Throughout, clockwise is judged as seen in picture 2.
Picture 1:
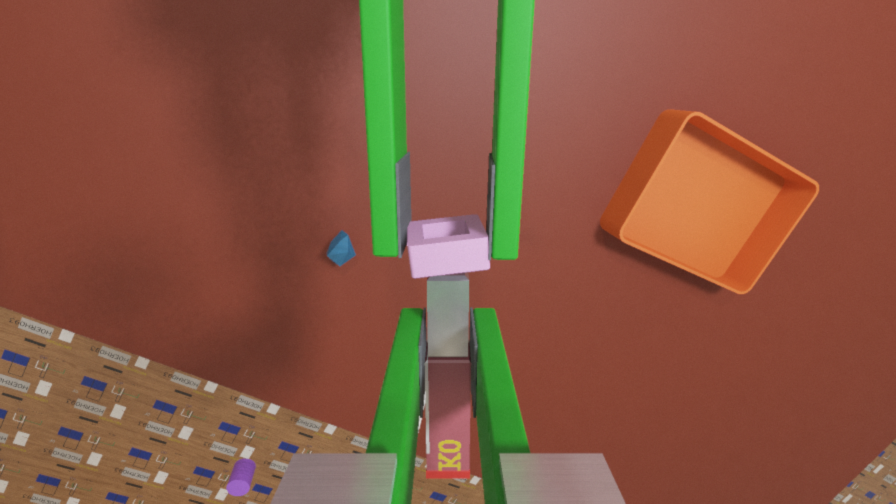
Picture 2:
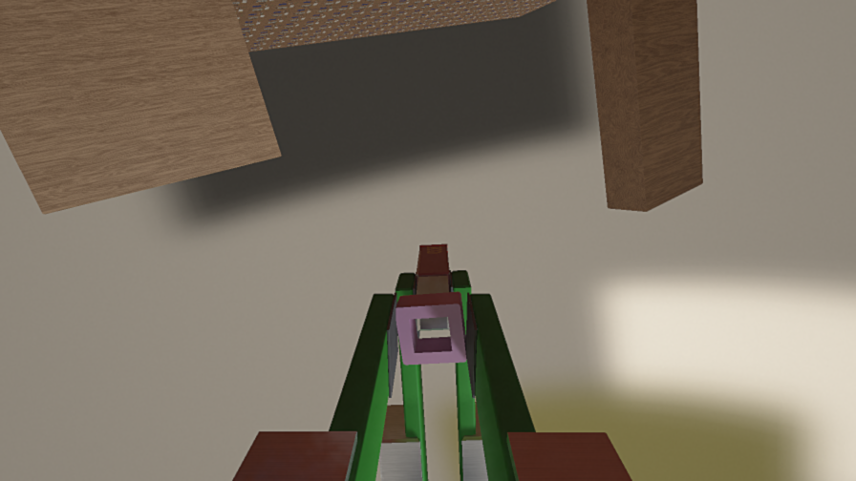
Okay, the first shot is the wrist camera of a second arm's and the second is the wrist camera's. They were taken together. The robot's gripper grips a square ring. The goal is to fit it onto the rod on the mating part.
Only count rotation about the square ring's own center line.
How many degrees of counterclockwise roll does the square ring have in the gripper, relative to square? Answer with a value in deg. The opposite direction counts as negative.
+7
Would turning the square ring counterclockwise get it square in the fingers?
No
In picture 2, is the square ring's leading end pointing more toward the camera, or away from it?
Away
